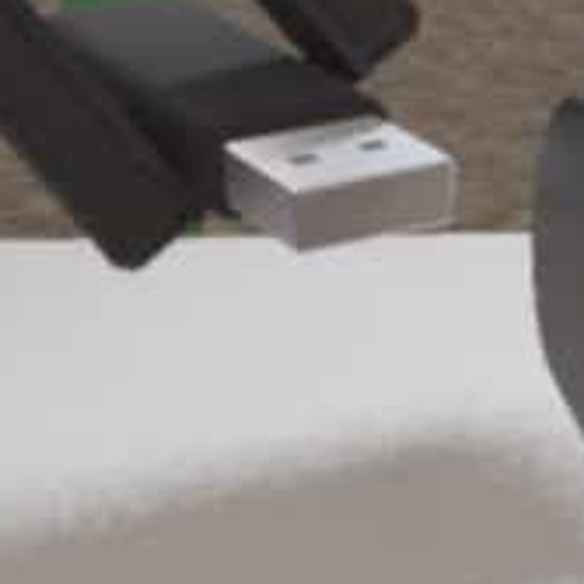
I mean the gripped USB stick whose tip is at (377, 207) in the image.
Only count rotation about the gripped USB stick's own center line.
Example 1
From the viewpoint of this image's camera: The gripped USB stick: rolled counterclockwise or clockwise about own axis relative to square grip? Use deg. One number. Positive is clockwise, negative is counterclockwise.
31

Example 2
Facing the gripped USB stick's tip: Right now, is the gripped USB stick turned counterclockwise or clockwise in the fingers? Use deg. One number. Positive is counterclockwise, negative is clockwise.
-31
